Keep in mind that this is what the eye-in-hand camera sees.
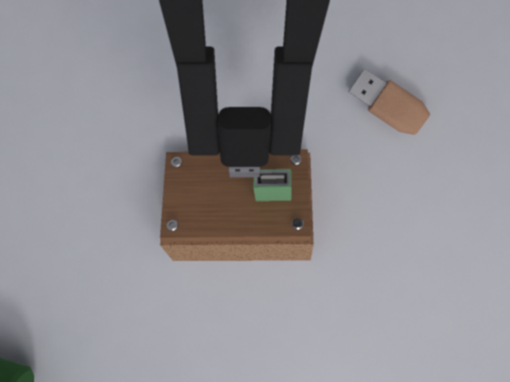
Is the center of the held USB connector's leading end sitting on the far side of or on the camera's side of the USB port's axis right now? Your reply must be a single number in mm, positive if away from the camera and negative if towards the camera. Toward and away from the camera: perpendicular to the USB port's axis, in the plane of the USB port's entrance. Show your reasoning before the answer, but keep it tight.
Tip at [244, 172], USB port at [272, 178]
Gap along the axis ≈ 10.4 mm
Pushed straight in, it lands at [246, 181]
Its miss has a component of 0.1 px towards the camera
Scale that way ≈ 2.25 px/mm
Offset = 0.1 / 2.25 = 0.0 mm
So: 0.0

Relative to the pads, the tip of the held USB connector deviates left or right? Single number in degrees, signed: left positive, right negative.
0

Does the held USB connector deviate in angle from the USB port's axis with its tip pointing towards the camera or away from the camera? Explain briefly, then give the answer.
If it were straight, the held USB connector would be seen about 23° from end-on
It's seen about 29° from end-on
Its back end leans 29 - 23 = 6° away from the camera, so its tip points towards the camera
So: Towards

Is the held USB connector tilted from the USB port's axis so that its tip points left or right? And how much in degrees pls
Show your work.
Tip at [244, 172]
30 mm back along its center line: [244, 129]
If it were straight, that would be at [237, 138]
The difference has a component of 7.9 px right
At about 2.95 px/mm, that's 7.9 / 2.95 = 2.7 mm
Its back end leans asin(2.7 / 30) = 5° that way, so its tip points left
So: Left, 5 deg

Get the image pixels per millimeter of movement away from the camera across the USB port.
2.2

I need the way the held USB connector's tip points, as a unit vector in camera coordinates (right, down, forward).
[0.00, 0.45, 0.89]

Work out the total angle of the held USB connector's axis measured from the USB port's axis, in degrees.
8 deg
